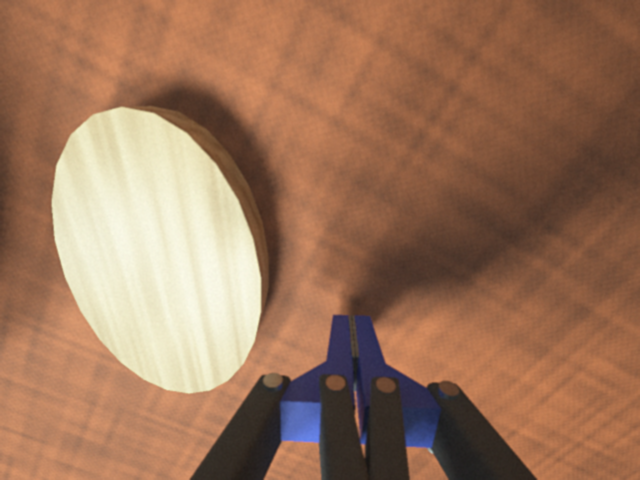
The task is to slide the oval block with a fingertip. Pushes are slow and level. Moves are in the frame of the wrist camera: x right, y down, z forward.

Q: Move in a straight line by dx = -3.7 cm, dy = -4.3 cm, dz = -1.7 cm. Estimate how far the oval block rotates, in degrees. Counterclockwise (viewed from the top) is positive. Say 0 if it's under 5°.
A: 23
